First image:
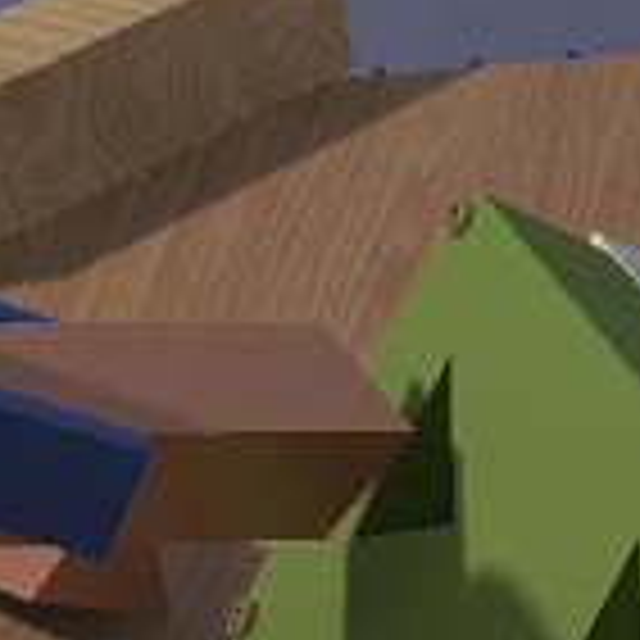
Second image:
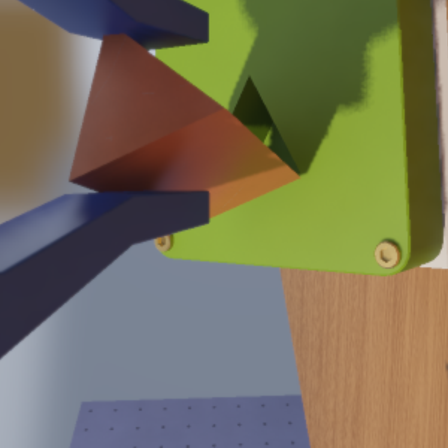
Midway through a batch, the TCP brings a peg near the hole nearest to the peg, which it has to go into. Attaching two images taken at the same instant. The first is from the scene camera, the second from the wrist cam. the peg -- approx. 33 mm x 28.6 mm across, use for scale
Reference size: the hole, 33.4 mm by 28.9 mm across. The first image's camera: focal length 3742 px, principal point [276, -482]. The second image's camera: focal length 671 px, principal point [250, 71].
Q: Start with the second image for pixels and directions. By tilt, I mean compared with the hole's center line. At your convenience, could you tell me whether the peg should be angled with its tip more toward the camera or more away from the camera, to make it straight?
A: Toward

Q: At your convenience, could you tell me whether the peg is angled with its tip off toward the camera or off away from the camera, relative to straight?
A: Away

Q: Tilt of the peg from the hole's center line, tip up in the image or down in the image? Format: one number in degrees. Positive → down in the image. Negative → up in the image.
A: 13

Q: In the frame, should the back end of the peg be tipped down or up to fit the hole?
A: down

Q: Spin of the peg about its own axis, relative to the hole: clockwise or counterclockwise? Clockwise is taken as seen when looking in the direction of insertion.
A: counterclockwise

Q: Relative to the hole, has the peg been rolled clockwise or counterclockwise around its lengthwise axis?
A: counterclockwise
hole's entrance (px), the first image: [418, 471]
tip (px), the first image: [353, 430]
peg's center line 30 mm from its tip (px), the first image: [180, 432]
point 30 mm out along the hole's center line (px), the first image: [251, 398]
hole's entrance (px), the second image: [250, 140]
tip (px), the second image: [234, 170]
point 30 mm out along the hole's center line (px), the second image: [182, 137]
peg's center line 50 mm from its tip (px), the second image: [162, 121]
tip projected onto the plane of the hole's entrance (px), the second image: [252, 170]
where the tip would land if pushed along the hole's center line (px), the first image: [401, 451]

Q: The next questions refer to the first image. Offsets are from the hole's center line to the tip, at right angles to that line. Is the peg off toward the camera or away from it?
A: away

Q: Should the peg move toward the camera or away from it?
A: toward
